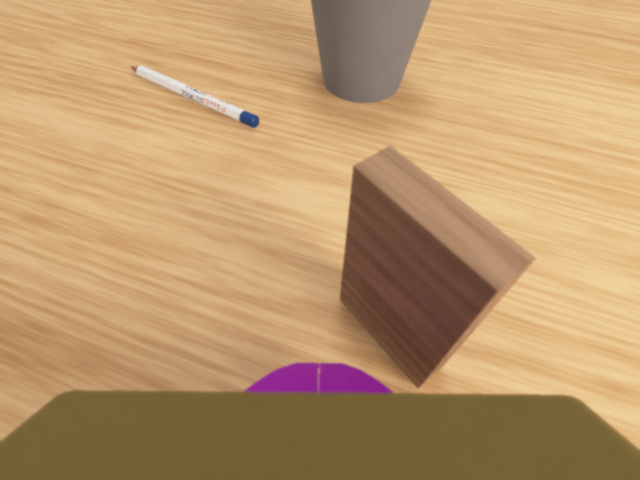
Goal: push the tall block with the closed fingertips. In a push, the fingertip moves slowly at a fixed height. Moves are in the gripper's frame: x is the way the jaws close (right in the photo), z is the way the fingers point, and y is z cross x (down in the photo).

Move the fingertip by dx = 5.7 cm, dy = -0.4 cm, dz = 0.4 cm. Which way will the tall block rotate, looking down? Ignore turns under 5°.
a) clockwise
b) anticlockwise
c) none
b
